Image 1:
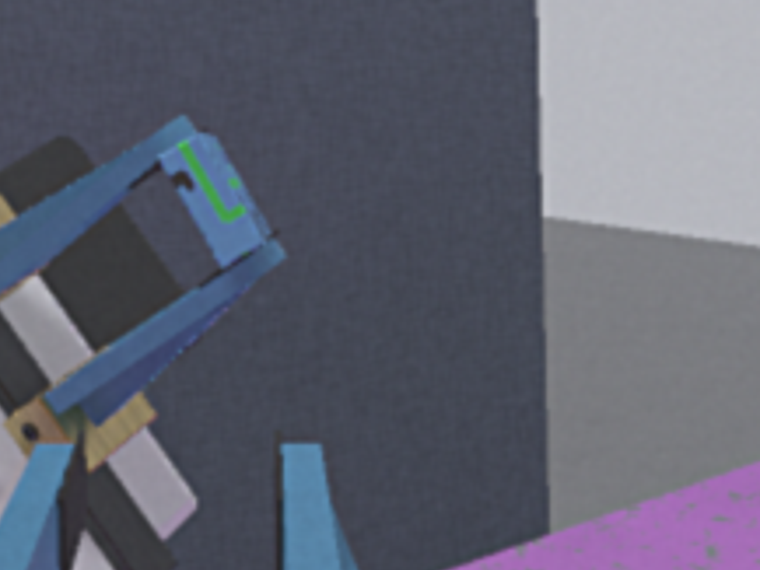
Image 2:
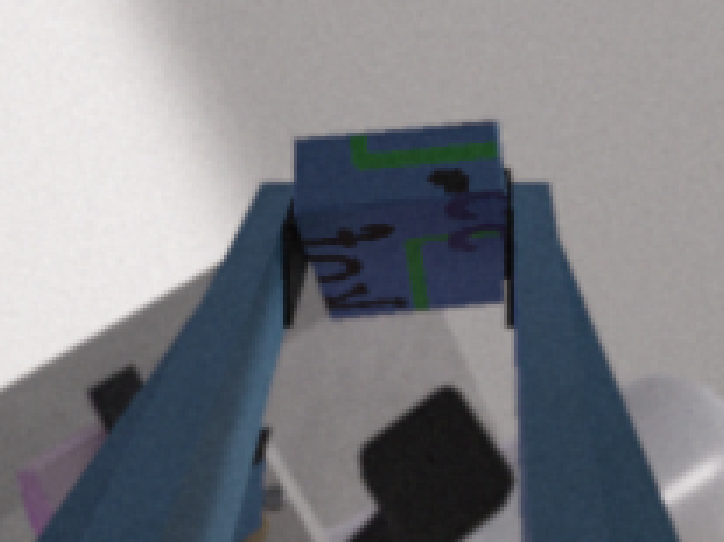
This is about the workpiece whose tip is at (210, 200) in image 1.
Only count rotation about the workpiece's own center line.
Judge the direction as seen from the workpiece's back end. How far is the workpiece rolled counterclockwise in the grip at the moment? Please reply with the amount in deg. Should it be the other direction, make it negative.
6
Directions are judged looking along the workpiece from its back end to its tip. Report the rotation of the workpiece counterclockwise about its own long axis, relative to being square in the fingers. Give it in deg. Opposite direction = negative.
6
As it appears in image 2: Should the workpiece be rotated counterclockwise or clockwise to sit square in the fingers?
clockwise
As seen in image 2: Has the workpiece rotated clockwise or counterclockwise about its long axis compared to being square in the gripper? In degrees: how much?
6 degrees counterclockwise
